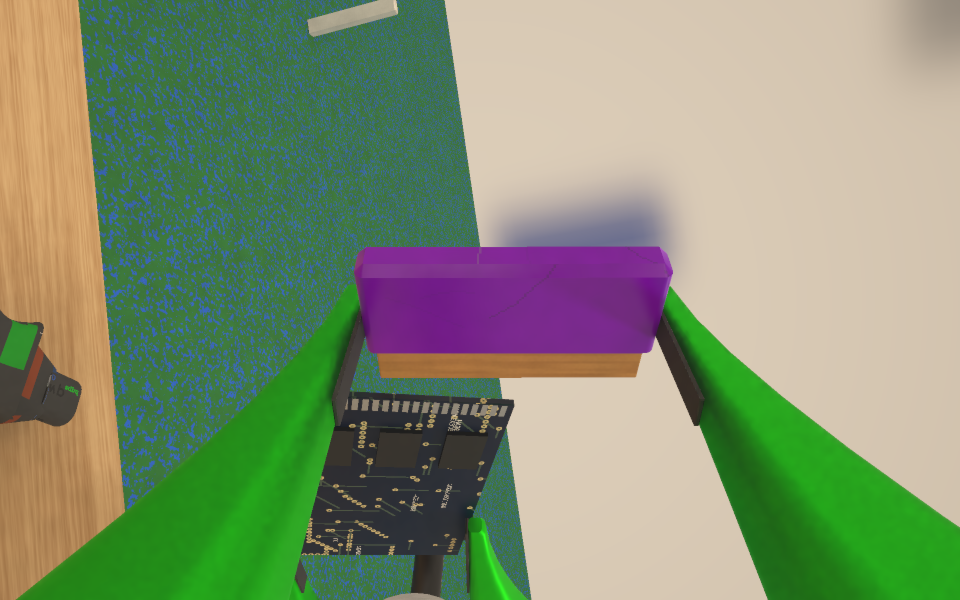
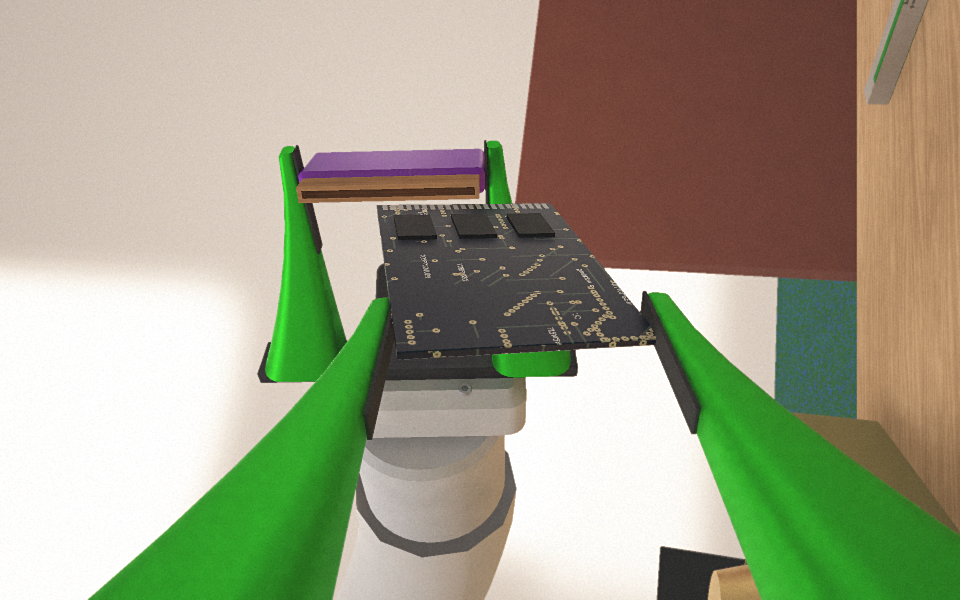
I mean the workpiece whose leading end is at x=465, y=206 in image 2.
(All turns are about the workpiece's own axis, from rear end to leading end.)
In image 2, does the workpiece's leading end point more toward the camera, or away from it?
away

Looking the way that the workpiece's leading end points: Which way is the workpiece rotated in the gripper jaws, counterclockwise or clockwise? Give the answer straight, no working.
clockwise
